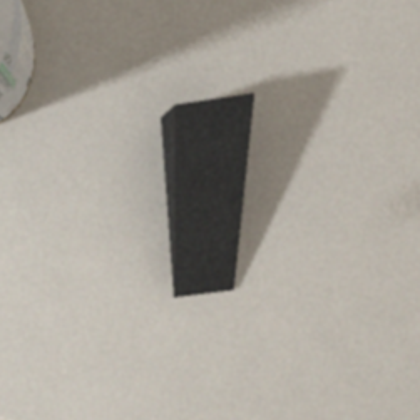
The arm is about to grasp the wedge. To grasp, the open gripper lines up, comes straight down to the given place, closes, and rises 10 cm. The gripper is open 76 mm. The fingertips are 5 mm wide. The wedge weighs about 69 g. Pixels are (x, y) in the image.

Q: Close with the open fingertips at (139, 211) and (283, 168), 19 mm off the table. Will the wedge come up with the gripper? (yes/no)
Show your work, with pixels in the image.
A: Way in: clear.
The fingers overlap it by 8 mm from their tips.
Width at the pads: 35 mm
Once gripped, the pads press on it about 5° from head-on.
Weight: about 69 g
Center of mass: (203, 181), 5 mm horizontally from the middle of where it's gripped
The pads can hold that.
Answer: yes
